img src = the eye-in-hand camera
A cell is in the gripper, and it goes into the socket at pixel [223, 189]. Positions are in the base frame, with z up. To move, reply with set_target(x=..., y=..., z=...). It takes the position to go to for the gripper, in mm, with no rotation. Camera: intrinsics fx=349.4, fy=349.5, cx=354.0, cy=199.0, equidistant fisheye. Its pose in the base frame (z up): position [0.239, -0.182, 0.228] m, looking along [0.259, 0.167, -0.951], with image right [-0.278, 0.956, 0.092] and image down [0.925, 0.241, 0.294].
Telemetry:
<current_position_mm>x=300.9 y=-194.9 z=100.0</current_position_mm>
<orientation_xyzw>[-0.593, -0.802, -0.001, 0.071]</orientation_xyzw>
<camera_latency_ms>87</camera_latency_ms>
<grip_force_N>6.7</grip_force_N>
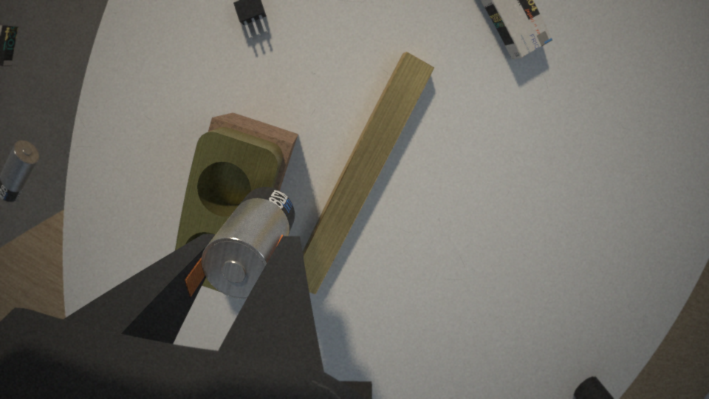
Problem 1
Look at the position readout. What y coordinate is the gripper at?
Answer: -194.9
